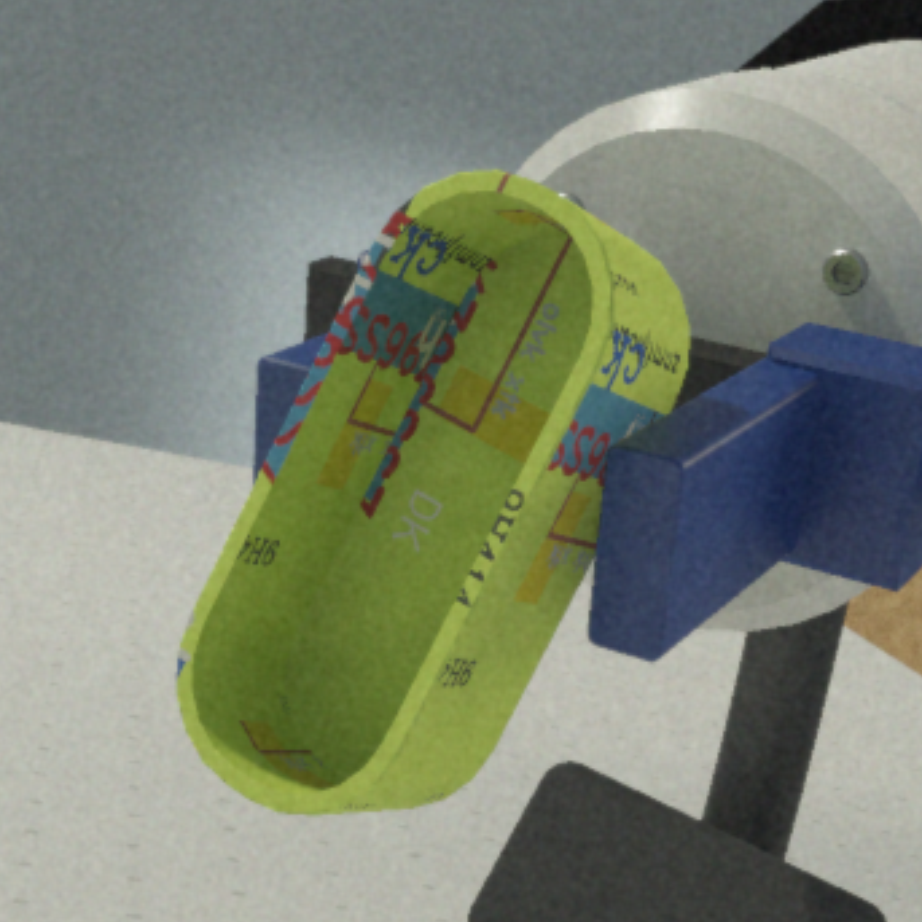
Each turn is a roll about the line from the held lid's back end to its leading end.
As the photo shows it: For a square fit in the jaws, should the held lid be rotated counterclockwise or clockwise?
counterclockwise
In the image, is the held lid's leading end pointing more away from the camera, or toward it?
toward
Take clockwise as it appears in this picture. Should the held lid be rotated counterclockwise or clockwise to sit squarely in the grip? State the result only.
counterclockwise
